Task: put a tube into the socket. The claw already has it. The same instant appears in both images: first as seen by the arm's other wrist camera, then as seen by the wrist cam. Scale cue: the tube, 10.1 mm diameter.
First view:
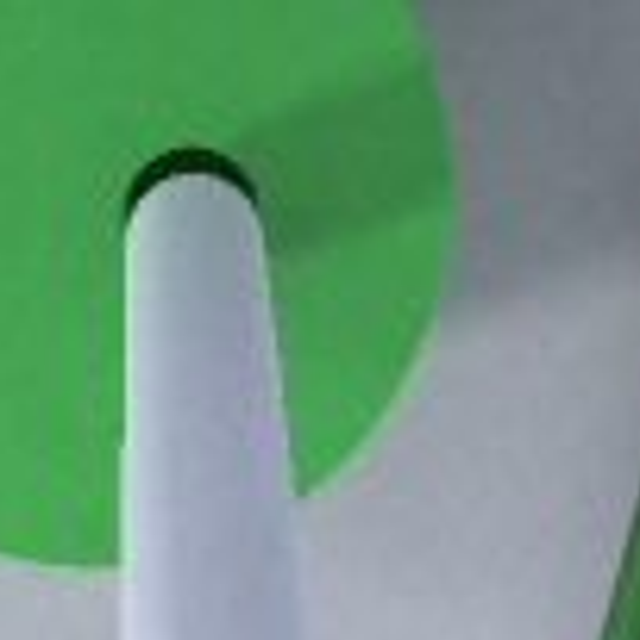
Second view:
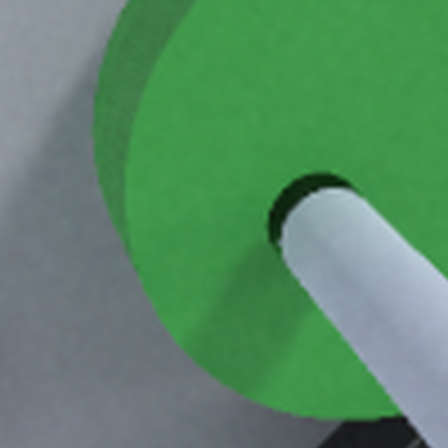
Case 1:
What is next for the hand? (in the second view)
It's lined up and straight, so guide it straight in.
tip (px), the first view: (194, 247)
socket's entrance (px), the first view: (192, 221)
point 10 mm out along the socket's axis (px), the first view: (196, 263)
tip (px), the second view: (328, 237)
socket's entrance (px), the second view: (315, 221)
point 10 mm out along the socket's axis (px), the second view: (335, 245)
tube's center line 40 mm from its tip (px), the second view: (431, 350)
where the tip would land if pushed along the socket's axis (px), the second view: (315, 222)
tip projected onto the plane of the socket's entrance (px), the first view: (192, 220)
